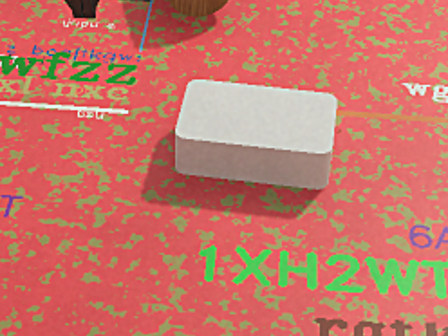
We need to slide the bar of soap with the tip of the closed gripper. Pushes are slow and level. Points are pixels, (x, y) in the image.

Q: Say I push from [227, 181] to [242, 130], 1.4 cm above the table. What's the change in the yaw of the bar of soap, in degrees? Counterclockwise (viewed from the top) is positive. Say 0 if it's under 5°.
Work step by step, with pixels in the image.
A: In the image, it goes mostly up.
The center of mass is at [256, 132].
The push's line passes left of the center of mass.
Pushing up, left of the center of mass, turns it clockwise.
Answer: -11
